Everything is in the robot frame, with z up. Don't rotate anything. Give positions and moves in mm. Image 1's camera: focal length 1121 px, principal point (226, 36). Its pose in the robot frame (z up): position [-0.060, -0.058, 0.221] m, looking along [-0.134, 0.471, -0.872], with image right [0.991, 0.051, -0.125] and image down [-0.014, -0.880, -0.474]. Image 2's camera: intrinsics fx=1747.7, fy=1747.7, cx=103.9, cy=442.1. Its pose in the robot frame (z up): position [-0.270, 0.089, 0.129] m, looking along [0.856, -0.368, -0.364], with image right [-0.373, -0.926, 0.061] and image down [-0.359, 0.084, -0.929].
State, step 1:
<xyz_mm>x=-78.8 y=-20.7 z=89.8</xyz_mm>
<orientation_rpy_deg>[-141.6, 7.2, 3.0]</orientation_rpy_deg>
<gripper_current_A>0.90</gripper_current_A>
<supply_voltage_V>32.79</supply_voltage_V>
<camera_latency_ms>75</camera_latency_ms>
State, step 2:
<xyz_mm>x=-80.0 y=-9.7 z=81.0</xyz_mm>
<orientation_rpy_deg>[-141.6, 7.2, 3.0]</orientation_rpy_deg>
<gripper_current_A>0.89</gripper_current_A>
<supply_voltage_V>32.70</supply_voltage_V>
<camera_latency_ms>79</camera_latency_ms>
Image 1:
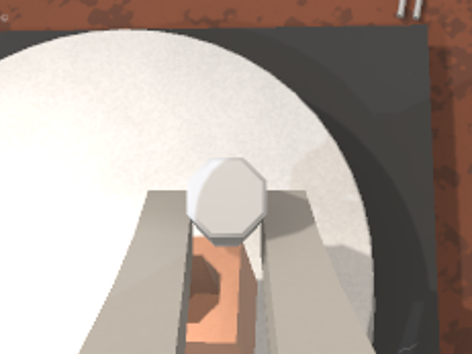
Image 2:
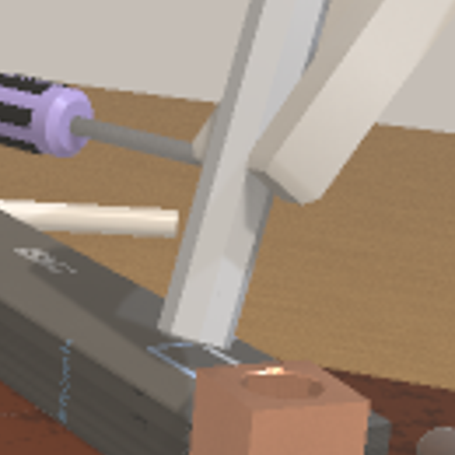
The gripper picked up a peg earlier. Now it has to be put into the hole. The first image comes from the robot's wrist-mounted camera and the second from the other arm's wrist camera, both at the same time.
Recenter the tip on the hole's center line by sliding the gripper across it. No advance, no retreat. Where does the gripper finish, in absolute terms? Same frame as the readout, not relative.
x=-86.2 y=-19.5 z=81.0
